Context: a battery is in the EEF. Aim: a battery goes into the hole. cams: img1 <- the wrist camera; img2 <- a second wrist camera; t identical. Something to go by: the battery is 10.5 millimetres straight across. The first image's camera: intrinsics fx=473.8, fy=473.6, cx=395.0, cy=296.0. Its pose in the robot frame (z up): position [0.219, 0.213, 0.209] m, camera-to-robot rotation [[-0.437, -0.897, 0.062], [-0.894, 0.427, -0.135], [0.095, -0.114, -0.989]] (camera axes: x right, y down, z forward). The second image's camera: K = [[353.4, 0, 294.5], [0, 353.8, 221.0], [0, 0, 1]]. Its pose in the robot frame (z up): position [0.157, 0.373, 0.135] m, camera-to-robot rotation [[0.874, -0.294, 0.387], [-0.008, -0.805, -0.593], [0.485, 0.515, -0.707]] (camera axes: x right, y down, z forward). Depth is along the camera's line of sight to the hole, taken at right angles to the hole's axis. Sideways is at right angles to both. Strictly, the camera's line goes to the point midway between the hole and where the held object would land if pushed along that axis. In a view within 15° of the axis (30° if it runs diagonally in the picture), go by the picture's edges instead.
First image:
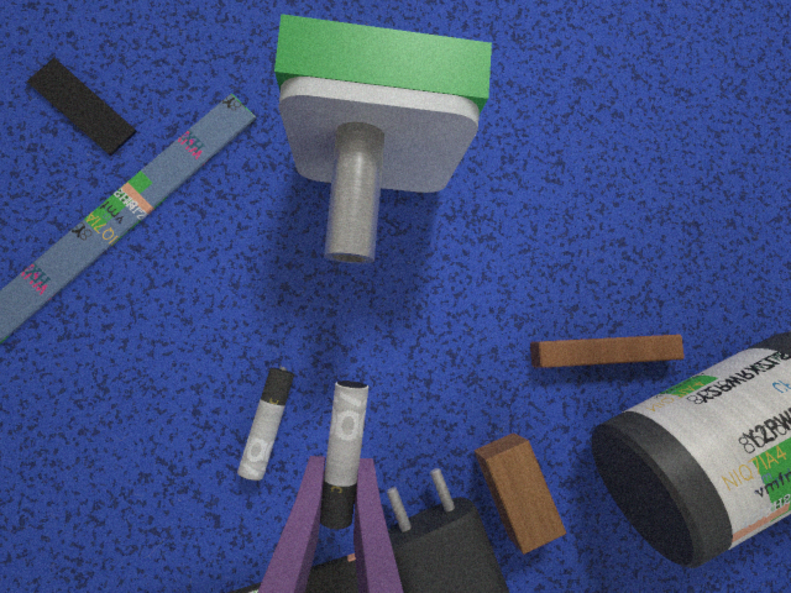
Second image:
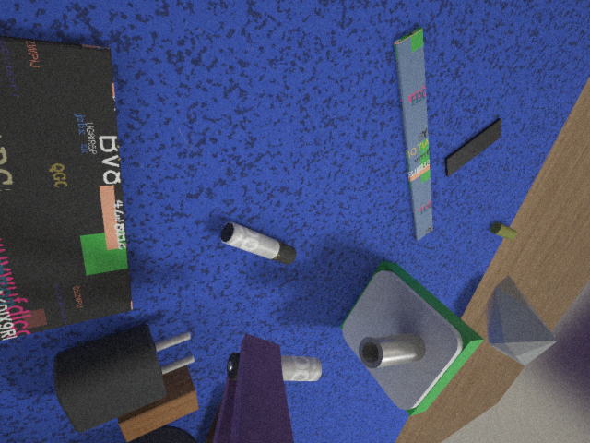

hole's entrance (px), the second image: [370, 352]
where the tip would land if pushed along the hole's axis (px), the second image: [368, 361]
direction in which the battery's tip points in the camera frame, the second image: [0.80, 0.25, 0.54]
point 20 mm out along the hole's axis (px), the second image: [346, 355]
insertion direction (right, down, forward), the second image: [0.76, 0.16, 0.63]
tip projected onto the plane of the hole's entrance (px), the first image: [363, 258]
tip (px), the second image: [315, 369]

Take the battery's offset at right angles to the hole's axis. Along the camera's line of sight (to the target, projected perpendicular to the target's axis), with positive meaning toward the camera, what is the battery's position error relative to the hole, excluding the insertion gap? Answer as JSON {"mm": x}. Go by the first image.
{"mm": 2}
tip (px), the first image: [352, 384]

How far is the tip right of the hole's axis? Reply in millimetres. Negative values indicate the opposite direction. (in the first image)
+4

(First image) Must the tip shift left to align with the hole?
yes
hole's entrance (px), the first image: [349, 258]
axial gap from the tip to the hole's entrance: 40 mm

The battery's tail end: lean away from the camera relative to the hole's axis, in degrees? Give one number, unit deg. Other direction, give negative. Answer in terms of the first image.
+8
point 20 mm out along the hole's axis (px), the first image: [343, 319]
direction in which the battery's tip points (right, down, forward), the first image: [0.12, -0.99, -0.02]
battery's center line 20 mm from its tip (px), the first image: [344, 446]
